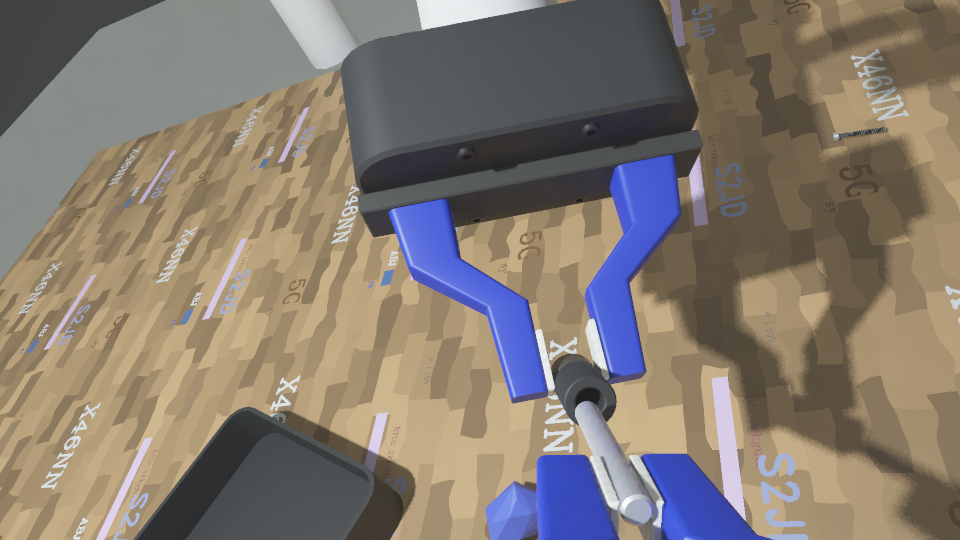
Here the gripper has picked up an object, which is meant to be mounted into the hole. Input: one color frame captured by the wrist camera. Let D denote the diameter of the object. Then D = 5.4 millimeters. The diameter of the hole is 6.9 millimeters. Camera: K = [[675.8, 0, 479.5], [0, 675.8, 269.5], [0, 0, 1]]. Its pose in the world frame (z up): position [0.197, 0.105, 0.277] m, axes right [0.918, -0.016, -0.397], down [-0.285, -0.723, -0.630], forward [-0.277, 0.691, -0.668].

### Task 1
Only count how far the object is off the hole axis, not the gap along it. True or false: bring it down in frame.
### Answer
False
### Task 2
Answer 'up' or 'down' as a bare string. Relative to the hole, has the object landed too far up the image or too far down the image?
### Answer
down
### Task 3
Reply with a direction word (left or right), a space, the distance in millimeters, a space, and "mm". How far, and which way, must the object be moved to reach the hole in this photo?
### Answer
right 2.0 mm
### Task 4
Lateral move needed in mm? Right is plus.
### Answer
2.0 mm
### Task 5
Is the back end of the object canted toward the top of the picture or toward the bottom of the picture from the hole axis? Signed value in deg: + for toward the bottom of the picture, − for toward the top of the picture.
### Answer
+3.5
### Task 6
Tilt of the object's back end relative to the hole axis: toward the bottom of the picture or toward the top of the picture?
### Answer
down
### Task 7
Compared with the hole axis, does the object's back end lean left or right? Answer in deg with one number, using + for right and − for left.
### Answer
-0.1
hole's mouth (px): (590, 402)
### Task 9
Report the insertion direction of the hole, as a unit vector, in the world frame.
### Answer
[-0.28, 0.74, -0.61]
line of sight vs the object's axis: 21.9 deg
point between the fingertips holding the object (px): (613, 478)
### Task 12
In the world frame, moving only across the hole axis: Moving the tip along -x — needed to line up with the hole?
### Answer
no
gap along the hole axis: 5.4 mm
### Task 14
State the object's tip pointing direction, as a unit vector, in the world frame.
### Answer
[-0.26, 0.78, -0.57]
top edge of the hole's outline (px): (590, 388)
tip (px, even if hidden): (586, 411)
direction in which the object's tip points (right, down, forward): [-0.02, -0.13, 0.99]
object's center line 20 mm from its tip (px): (604, 446)
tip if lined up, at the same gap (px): (595, 408)
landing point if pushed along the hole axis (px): (582, 405)
